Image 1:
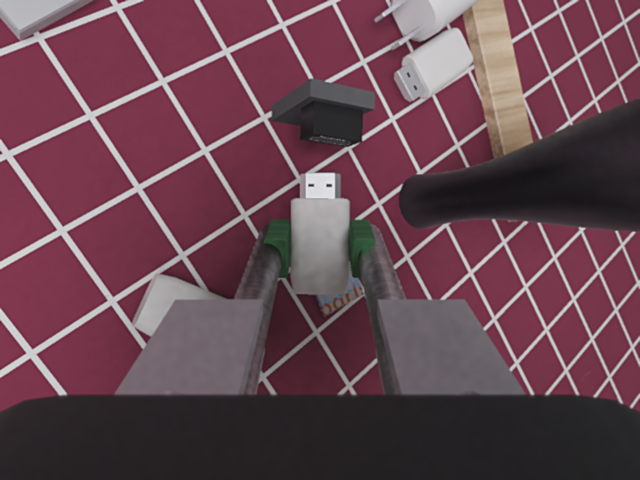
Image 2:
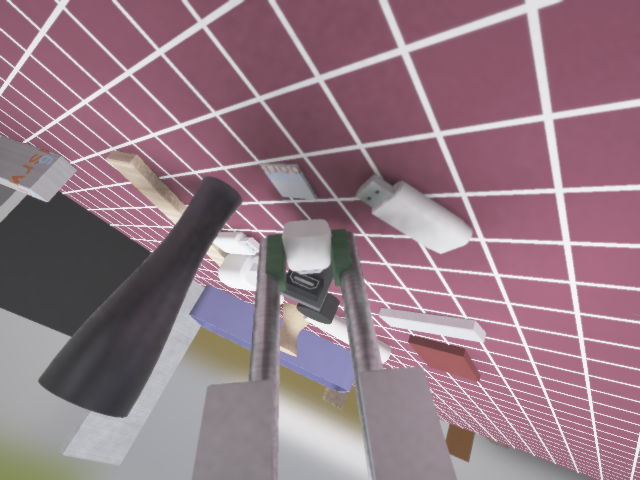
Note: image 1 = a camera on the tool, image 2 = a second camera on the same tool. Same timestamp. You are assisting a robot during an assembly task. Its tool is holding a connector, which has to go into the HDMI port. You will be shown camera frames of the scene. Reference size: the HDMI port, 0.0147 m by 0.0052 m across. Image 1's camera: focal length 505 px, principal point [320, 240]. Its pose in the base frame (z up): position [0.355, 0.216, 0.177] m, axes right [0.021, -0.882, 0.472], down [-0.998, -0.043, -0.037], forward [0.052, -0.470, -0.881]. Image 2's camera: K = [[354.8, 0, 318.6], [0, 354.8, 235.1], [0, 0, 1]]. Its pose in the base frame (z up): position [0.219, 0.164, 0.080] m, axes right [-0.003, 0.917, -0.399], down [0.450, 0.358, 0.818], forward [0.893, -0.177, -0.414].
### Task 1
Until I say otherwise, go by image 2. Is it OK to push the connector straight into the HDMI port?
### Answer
No. Swing the connector's tail end 2.1 deg nearer to the camera, pivoting on its tip. Turn it 28.2 deg clockwise, as seen from its tail end. Move the connector 3.5 mm to the left and 1.6 mm nearer to the camera. Then push it straight in.
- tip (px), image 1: [320, 173]
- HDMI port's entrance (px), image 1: [331, 140]
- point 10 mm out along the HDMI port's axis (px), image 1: [330, 169]
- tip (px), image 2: [309, 269]
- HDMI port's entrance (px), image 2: [303, 280]
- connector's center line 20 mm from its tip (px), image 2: [308, 252]
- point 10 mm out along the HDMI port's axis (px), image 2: [303, 274]
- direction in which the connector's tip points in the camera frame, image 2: [0.02, 0.48, 0.88]
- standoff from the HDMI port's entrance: 11.5 mm
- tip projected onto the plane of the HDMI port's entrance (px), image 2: [310, 277]
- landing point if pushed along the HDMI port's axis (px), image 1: [321, 141]
